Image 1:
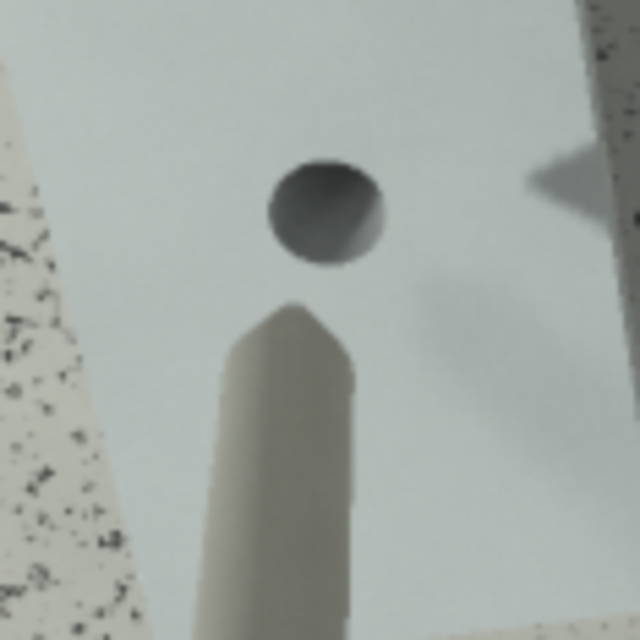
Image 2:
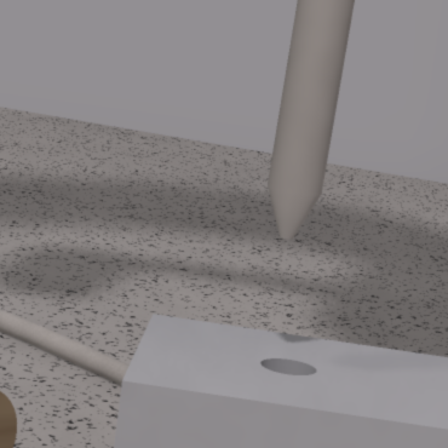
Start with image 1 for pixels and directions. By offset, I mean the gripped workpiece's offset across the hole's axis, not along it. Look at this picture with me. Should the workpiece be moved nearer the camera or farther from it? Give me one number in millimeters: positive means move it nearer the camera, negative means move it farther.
-3.8 mm
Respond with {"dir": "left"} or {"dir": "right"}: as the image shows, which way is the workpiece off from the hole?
{"dir": "left"}
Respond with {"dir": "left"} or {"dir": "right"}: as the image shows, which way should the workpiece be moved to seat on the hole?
{"dir": "right"}
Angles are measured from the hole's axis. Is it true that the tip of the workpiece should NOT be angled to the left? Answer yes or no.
yes
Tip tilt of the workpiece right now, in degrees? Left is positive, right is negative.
+2°
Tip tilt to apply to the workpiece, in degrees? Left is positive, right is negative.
-2°
